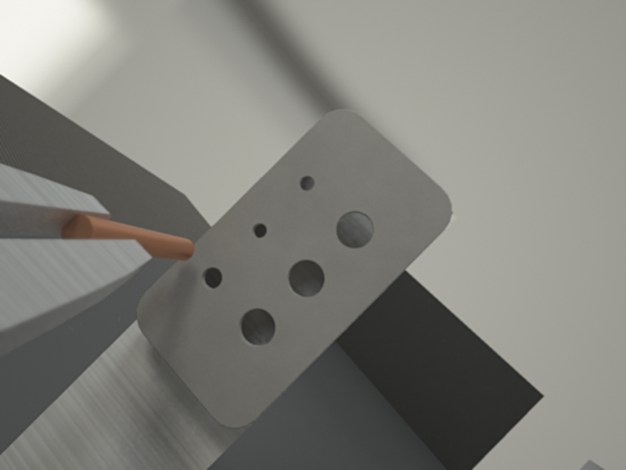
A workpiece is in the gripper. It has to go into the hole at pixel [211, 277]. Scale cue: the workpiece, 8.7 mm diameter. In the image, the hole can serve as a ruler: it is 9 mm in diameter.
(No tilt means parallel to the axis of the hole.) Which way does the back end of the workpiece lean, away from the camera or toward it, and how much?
Away from the camera, 2 degrees.
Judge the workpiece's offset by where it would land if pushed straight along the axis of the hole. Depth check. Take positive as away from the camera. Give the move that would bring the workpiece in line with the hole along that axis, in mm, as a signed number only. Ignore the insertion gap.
-9
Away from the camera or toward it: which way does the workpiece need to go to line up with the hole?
toward
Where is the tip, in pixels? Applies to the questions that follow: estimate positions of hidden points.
[183, 249]
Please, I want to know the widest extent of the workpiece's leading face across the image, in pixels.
22
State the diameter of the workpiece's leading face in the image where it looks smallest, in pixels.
20
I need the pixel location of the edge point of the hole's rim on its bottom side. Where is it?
[210, 288]
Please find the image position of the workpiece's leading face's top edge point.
[185, 238]
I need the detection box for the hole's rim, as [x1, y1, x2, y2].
[201, 267, 222, 288]
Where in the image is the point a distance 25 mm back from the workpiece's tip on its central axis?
[144, 242]
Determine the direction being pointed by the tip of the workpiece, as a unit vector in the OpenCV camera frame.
[0.13, 0.12, 0.98]
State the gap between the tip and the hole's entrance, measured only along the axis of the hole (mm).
10
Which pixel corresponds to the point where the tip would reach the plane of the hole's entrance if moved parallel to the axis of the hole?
[195, 251]
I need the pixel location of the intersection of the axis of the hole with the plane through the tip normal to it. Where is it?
[201, 277]
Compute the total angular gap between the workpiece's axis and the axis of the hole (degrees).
2
